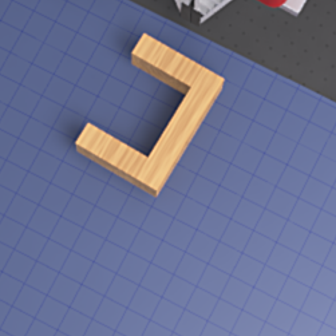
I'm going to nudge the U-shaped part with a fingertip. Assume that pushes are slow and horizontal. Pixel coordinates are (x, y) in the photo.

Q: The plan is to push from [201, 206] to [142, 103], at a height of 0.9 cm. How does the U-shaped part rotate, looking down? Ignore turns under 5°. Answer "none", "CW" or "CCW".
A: CW
